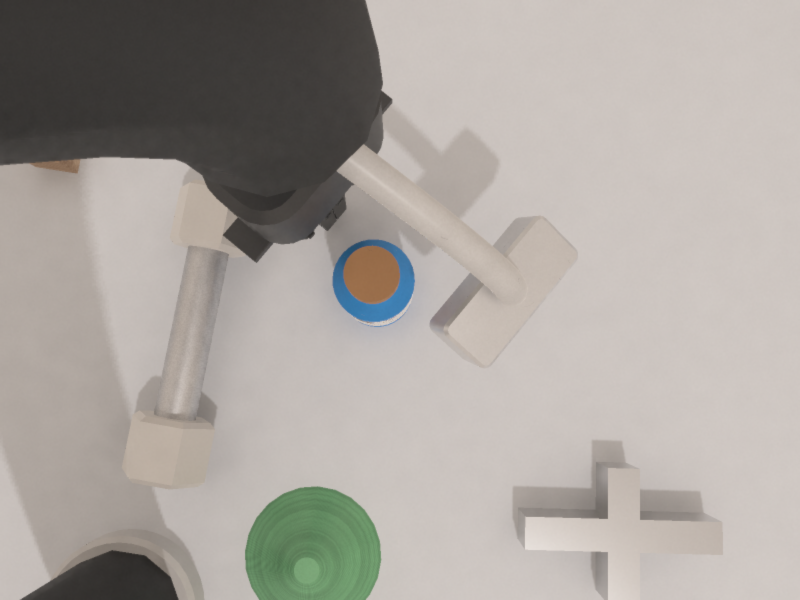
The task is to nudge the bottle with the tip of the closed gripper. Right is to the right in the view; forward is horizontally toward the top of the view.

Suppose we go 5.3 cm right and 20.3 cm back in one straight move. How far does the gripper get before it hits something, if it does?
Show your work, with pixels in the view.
Path of the gripper's tip: (330, 214) to (416, 547)
Height above the table: 0.5 cm to 0.5 cm
After 2.8 cm, a finger hits the bottle at (344, 260).
Answer: About 2.8 cm
